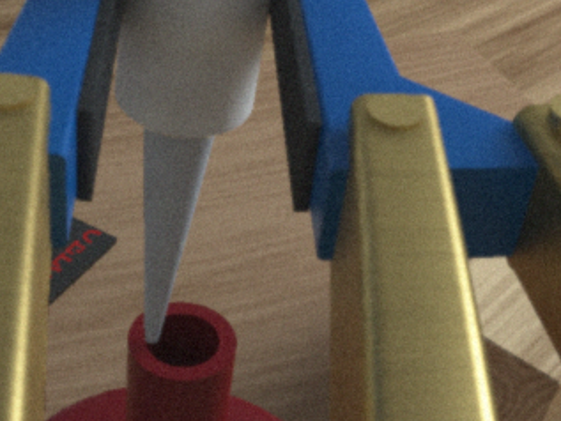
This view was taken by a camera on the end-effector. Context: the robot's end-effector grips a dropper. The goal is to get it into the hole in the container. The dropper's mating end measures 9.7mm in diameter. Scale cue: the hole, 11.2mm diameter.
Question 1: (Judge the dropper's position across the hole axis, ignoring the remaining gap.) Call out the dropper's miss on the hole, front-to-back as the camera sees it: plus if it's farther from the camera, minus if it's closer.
-1 mm
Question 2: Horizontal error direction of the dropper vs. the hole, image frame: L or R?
L
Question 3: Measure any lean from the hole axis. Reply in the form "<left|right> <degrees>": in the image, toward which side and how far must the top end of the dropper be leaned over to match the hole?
left 3.1
